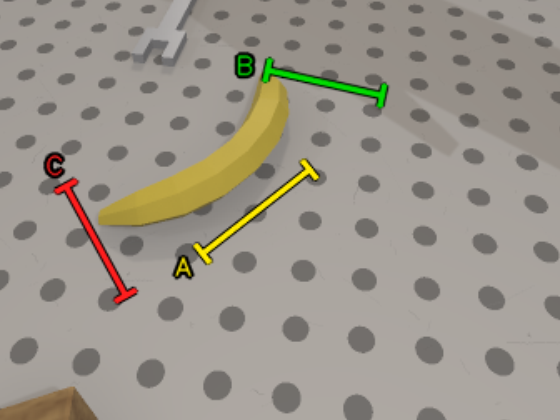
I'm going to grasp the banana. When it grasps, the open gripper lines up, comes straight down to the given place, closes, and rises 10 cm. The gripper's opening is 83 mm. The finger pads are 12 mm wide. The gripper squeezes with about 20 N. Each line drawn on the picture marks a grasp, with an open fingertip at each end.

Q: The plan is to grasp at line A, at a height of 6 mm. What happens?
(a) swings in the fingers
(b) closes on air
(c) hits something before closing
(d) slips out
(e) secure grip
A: b
